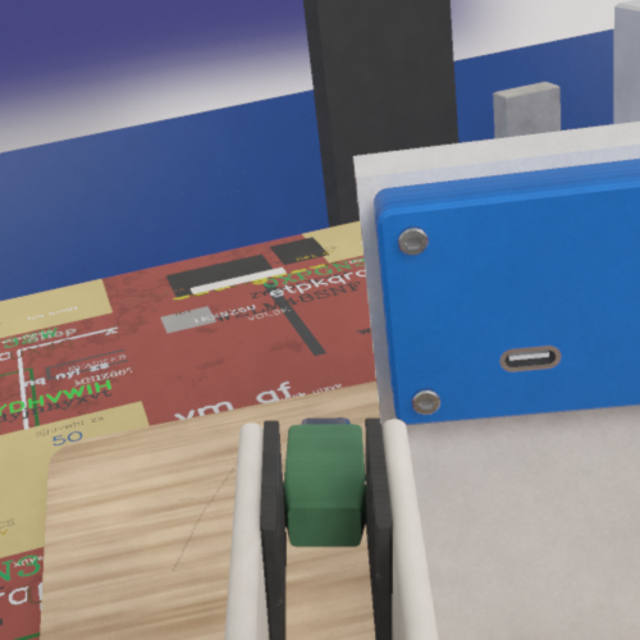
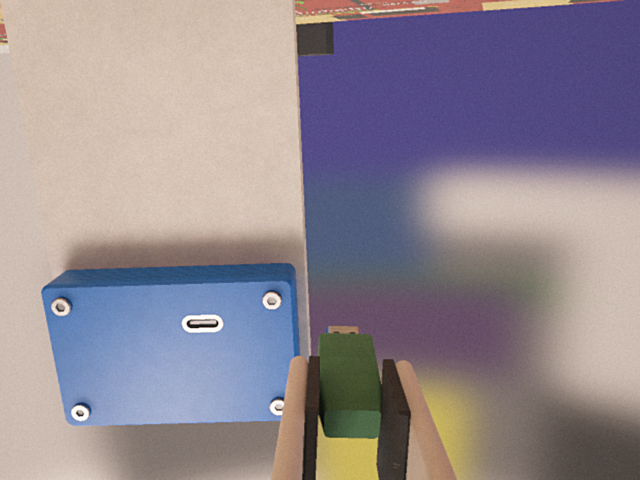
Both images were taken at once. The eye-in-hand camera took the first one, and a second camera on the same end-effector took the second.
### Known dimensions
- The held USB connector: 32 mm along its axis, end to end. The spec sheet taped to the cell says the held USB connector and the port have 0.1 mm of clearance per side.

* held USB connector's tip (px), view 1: (325, 423)
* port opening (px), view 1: (530, 358)
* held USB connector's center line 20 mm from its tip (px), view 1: (325, 484)
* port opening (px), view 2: (202, 323)
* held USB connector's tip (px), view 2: (343, 330)
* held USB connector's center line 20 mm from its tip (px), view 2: (348, 383)
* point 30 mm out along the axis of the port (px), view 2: (169, 388)
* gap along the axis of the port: 11 mm
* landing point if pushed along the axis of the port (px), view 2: (341, 310)
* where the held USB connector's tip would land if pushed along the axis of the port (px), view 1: (324, 390)
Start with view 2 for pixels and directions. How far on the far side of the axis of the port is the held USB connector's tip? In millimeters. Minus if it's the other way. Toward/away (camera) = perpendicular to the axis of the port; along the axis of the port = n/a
-12
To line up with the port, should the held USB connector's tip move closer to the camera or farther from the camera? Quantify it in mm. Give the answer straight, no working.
12 mm farther
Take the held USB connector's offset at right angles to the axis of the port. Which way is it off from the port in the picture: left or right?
Right
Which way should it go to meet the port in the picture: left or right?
Left
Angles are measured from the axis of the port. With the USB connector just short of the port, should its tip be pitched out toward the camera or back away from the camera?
Back away from the camera
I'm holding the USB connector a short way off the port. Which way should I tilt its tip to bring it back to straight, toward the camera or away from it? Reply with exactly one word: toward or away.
away
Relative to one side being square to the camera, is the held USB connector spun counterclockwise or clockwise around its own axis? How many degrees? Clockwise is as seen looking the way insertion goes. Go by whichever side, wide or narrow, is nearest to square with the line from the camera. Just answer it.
8° clockwise
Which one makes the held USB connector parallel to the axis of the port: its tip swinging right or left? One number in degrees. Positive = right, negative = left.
2
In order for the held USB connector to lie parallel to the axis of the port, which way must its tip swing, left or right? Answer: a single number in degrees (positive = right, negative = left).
2
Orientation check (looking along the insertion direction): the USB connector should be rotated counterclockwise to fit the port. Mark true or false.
True
